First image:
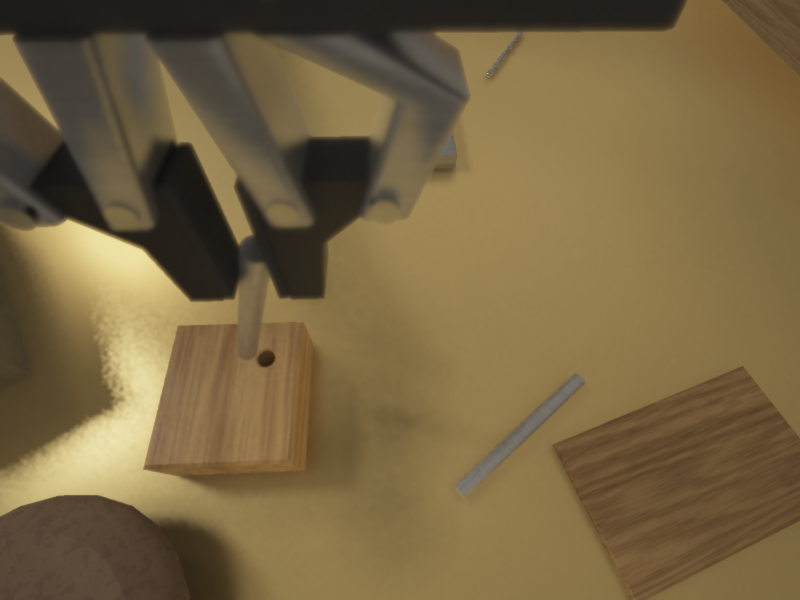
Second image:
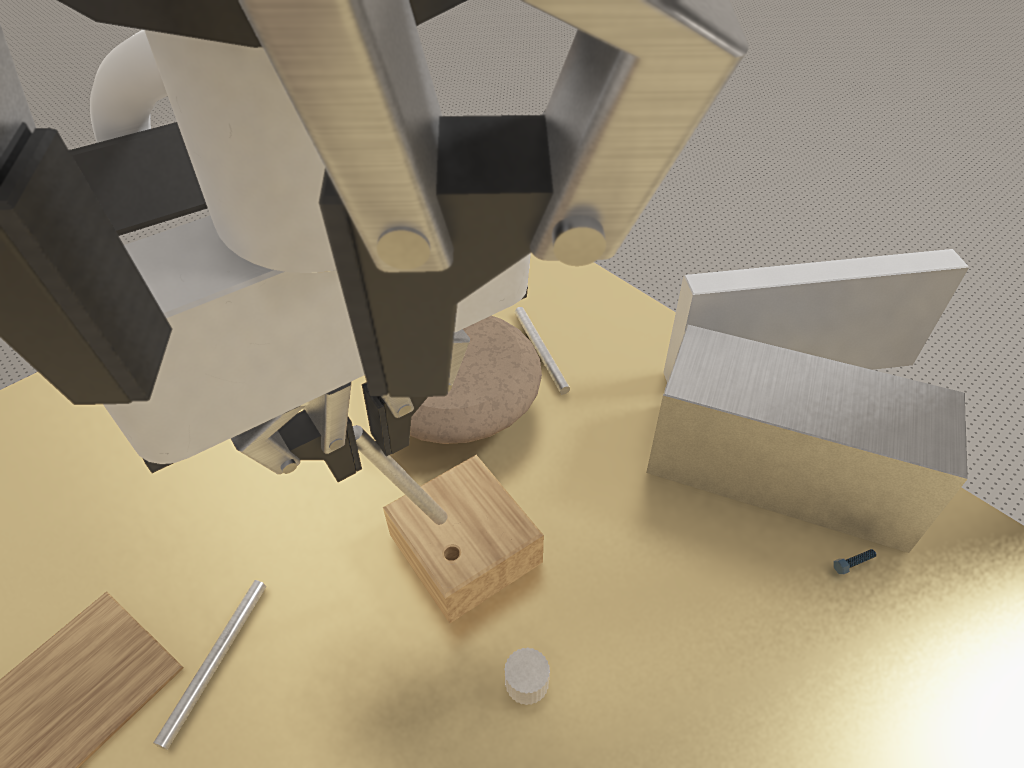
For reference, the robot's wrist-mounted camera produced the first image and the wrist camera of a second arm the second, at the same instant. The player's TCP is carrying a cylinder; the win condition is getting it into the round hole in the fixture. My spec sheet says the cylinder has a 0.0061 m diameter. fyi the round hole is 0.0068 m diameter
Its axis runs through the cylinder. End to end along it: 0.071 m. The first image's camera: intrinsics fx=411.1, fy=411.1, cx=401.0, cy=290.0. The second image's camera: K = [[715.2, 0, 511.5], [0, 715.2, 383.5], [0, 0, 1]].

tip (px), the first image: (247, 351)
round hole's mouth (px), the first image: (265, 358)
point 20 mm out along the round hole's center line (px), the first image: (249, 338)
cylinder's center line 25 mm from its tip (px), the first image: (249, 327)
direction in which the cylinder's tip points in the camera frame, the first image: [-0.34, 0.40, 0.85]
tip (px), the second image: (440, 517)
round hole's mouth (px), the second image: (451, 552)
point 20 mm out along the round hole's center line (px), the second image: (447, 527)
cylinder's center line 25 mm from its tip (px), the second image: (414, 491)
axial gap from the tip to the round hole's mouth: 21.1 mm
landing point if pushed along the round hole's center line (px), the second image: (444, 544)
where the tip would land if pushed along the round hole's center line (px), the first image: (264, 370)
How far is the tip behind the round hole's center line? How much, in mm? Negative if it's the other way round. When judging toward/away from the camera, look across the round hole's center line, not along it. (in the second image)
4.6
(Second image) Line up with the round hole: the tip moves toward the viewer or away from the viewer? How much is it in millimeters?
4.6 mm toward
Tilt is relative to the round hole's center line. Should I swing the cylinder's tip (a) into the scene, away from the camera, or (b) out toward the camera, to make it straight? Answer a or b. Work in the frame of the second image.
b
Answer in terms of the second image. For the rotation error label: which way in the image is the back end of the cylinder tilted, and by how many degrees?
Left, 19°
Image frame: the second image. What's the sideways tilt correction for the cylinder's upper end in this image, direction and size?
Right, 19°
